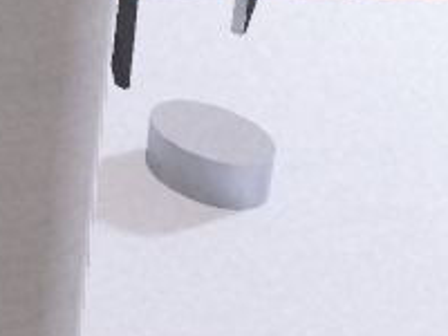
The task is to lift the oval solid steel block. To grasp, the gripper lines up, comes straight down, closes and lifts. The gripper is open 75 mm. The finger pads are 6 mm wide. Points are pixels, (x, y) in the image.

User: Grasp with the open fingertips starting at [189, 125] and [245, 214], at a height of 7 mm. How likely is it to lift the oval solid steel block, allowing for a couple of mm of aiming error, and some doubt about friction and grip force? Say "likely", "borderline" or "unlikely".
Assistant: borderline
